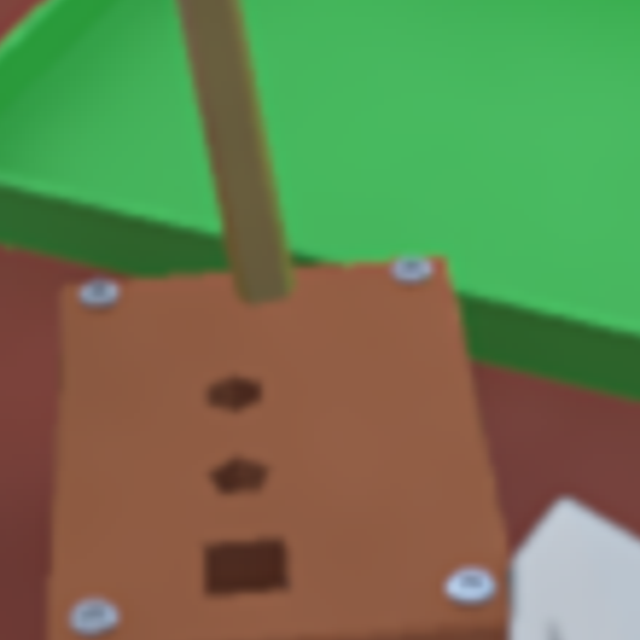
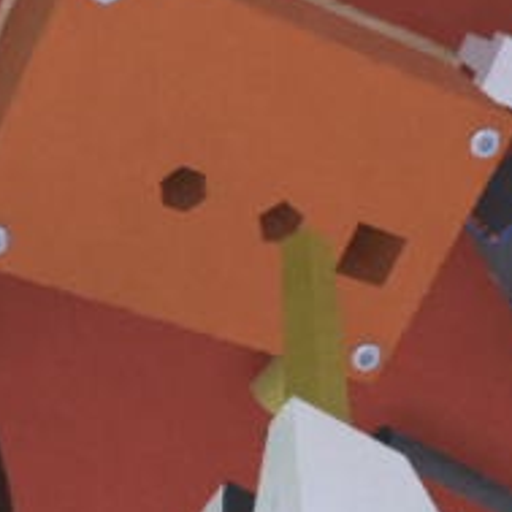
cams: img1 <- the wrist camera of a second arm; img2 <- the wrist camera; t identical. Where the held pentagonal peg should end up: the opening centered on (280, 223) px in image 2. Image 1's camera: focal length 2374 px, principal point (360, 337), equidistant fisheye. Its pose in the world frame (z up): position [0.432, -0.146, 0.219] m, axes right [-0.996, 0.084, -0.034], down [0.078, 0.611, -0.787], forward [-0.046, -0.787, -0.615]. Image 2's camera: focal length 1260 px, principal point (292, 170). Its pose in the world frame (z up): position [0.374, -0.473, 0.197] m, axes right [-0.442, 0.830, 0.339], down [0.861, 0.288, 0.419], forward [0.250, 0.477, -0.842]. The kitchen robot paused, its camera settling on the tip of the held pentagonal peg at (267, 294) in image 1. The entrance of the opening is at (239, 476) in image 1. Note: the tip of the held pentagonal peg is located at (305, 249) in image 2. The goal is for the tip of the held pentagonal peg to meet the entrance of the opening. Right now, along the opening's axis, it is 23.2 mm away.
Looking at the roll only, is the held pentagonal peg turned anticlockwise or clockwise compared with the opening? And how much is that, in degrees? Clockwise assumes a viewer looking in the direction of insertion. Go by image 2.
4° anticlockwise
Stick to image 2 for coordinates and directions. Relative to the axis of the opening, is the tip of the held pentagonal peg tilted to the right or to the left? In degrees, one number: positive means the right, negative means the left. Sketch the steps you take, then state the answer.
Tip at (305, 249)
30 mm back along its center line: (312, 360)
If it were straight, that would be at (371, 355)
The difference has a component of 57.6 px to the left
At about 7.57 px/mm, that's 57.6 / 7.57 = 7.6 mm
Its rear end leans asin(7.6 / 30) = 15° that way, so its tip points to the right
So: 15
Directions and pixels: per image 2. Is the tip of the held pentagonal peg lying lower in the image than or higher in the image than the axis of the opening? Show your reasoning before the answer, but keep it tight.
Tip at (305, 249), opening at (280, 223)
Gap along the axis ≈ 23.2 mm
Pushed straight in, it lands at (265, 186)
Its miss has a component of 39.0 px toward the top of the picture
Scale that way ≈ 5.42 px/mm
Offset = 39.0 / 5.42 = 7.2 mm
So: Higher
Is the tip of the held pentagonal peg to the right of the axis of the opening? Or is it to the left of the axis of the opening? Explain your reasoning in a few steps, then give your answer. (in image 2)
Tip at (305, 249), opening at (280, 223)
Gap along the axis ≈ 23.2 mm
Pushed straight in, it lands at (265, 186)
Its miss has a component of 15.0 px to the left
Scale that way ≈ 5.85 px/mm
Offset = 15.0 / 5.85 = 2.6 mm
So: Left
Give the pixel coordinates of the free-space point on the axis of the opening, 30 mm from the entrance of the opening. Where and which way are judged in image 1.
(222, 274)
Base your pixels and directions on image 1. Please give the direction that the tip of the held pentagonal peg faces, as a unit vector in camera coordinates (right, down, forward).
[0.17, 0.92, 0.35]
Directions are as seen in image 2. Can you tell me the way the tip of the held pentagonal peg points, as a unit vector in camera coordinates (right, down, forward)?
[-0.02, -0.41, 0.91]
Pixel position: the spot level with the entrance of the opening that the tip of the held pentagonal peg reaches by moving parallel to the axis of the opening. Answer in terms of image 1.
(278, 446)
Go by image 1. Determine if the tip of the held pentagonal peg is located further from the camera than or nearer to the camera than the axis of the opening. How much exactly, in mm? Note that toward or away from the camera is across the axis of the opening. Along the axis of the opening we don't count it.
5.6 mm further
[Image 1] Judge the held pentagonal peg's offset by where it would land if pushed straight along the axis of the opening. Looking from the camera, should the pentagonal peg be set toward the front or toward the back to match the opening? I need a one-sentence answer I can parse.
It should be set toward the front.
